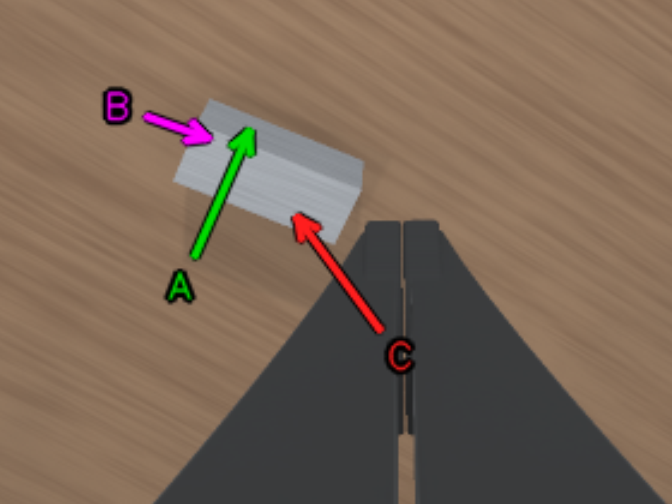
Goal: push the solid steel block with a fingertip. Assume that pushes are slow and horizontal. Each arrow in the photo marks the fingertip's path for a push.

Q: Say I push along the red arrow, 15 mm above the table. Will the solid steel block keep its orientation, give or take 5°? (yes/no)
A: no
